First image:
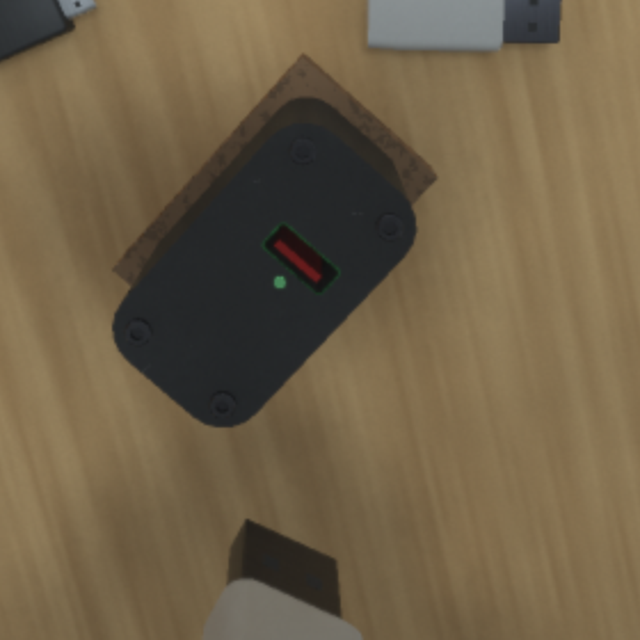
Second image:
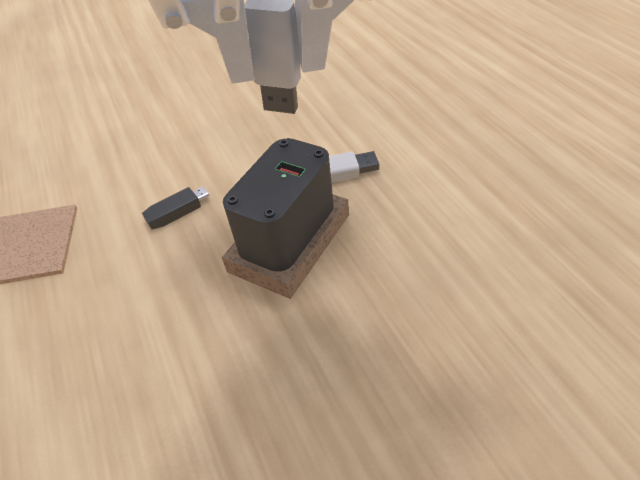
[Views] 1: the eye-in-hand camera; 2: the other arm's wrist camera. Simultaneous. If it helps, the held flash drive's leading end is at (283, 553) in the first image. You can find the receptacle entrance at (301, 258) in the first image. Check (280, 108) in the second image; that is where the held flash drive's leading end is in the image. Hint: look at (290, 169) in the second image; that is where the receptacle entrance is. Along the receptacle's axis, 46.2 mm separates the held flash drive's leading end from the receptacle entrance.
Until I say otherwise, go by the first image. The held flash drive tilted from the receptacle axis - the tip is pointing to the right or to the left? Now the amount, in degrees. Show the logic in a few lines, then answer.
Tip at (283, 553)
10 mm back along its center line: (283, 618)
If it were straight, that would be at (279, 615)
The difference has a component of 4.1 px to the right
At about 9.48 px/mm, that's 4.1 / 9.48 = 0.4 mm
Its back end leans asin(0.4 / 10) = 2° that way, so its tip points to the left
Final answer: left, 2°
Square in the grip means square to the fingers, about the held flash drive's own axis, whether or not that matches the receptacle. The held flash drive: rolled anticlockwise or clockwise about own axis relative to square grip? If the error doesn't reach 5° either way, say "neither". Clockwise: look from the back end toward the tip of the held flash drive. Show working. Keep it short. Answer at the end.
Across its tip, its midline runs from (237, 532) to (329, 574)
Square in the fingers, that would run from (232, 553) to (334, 553)
So it's rolled about 27° clockwise
Final answer: clockwise
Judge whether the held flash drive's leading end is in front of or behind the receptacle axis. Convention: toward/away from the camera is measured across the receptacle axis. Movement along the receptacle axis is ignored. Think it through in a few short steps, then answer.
The first image: tip at (283, 553), receptacle at (301, 258)
The second image: tip at (280, 108), receptacle at (290, 169)
Let g be the gap along the axis, d the offset away from the first image's camera, and s the offset to the right in the first image
s ≈ 0.1 mm
In the first image it looks 33.9 mm out along the axis: 0.31 g + 0.95 d = 33.9
In the second image it looks 22.0 mm out along the axis: 0.76 g - 0.65 d + 0.01 s = 22.0
Solving: g = 46.5 mm, d = 20.5 mm
Final answer: behind
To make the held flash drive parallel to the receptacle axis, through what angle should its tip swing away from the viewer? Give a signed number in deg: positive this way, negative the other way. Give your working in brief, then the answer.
If it were straight, the held flash drive would be seen about 36° from end-on
It's seen about 37° from end-on
Its back end leans 37 - 36 = 1° away from the viewer, so its tip points toward the viewer
Final answer: +1
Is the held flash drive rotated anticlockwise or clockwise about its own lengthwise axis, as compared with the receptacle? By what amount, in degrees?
anticlockwise, 15°
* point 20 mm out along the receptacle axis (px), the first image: (298, 302)
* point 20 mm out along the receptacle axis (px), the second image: (284, 133)
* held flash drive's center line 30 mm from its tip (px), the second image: (271, 31)
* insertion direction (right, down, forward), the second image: [0.09, 0.66, 0.75]
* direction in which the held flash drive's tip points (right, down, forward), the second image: [0.04, 0.65, 0.76]
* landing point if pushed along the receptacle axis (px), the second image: (296, 199)
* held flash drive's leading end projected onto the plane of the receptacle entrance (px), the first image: (294, 375)
